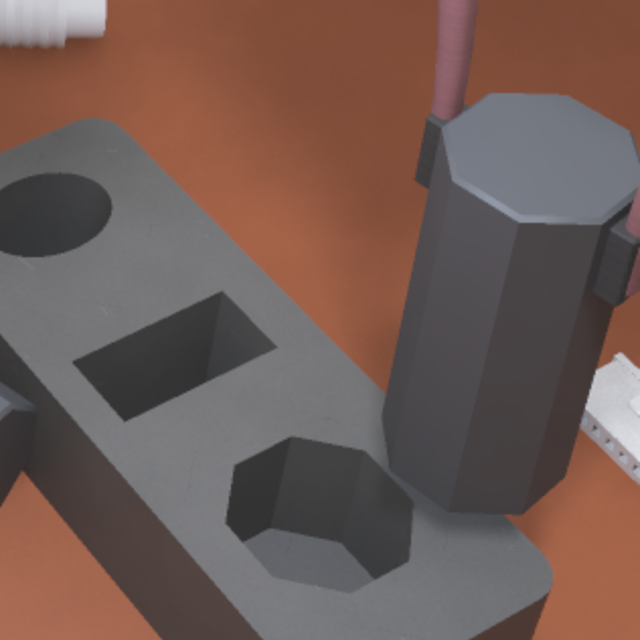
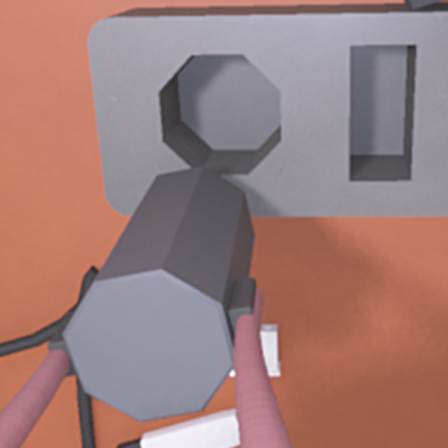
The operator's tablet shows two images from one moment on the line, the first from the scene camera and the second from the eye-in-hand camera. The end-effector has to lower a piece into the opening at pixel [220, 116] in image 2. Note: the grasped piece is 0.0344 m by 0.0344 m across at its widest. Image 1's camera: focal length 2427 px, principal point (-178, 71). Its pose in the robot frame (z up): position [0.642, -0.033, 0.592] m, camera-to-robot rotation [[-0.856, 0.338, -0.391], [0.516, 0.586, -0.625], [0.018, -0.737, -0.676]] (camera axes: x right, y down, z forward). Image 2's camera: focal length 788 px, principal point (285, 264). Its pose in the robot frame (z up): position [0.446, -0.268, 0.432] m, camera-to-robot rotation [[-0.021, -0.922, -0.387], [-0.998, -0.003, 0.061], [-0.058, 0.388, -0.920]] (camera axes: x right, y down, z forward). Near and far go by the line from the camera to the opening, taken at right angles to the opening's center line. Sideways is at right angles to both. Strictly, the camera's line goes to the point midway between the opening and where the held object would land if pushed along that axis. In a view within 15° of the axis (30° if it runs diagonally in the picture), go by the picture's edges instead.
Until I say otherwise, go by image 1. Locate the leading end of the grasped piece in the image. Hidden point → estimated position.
(471, 449)

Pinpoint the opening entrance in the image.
(320, 512)

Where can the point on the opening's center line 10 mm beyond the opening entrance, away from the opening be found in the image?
(328, 481)

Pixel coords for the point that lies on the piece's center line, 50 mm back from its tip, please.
(514, 273)

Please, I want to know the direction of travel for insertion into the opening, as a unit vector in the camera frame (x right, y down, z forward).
[-0.02, 0.74, 0.68]

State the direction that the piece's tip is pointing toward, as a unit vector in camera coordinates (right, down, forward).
[0.01, 0.76, 0.65]

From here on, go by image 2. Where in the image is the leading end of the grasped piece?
(195, 223)

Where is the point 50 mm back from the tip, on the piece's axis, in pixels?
(170, 291)

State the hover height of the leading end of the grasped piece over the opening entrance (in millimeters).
9.6 mm

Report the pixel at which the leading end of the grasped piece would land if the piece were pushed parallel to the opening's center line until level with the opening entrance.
(200, 212)

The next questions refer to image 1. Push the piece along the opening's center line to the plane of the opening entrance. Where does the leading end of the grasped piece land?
(462, 479)

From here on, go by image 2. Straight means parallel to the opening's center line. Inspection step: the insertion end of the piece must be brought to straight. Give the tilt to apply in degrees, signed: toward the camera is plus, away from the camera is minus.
2°

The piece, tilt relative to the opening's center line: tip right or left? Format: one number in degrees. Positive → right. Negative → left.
-2

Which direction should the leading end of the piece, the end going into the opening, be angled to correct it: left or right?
right

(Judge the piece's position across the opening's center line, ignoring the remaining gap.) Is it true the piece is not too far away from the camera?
No

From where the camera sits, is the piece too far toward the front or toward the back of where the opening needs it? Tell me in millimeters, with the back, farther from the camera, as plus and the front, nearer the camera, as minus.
+30.4 mm
